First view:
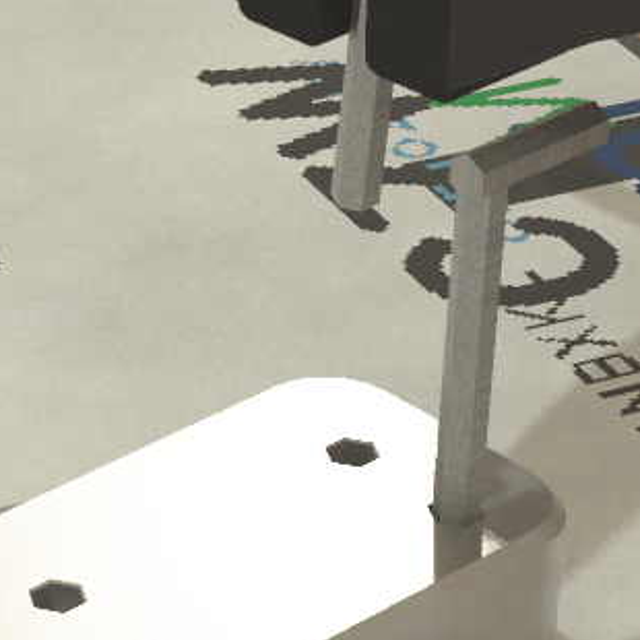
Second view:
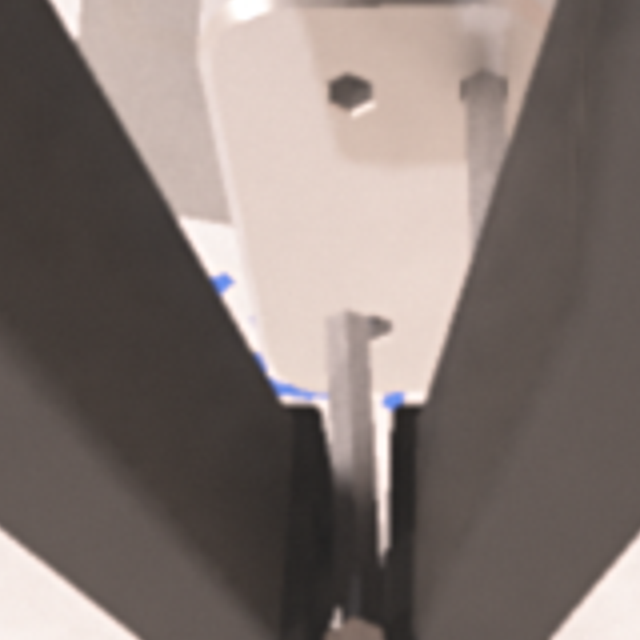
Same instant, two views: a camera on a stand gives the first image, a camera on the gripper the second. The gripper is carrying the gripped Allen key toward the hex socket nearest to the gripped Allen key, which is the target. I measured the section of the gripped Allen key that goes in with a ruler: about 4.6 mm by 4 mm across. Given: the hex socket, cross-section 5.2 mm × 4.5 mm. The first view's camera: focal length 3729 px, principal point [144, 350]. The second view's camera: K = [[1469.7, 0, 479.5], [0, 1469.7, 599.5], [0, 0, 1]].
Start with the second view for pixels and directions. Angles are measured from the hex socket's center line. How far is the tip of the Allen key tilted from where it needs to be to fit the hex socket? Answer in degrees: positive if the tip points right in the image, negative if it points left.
-3°
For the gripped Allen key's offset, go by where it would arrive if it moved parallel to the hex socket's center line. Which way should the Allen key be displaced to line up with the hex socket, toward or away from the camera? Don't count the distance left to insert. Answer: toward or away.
toward
